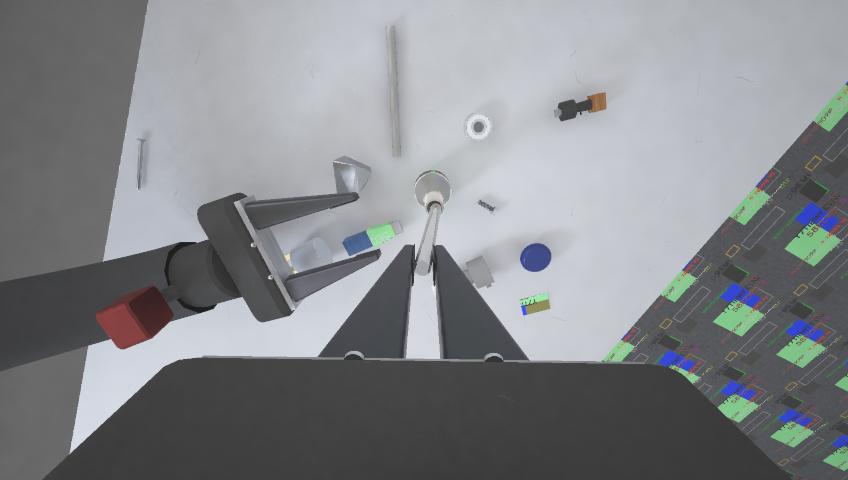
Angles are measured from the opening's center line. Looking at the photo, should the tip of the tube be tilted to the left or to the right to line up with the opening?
To the left.
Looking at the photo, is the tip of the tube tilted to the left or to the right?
To the right.
